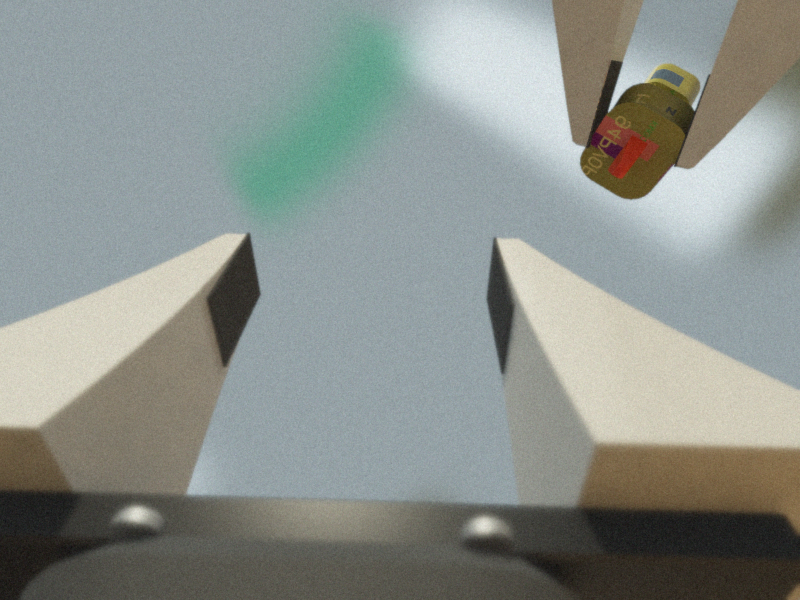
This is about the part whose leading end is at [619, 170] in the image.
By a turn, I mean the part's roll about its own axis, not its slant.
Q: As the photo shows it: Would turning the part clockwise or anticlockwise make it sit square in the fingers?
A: anticlockwise
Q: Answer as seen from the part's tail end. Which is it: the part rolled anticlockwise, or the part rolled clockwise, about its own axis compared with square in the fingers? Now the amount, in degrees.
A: 20° anticlockwise
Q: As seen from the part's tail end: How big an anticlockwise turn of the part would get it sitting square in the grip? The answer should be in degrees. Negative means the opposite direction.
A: -20
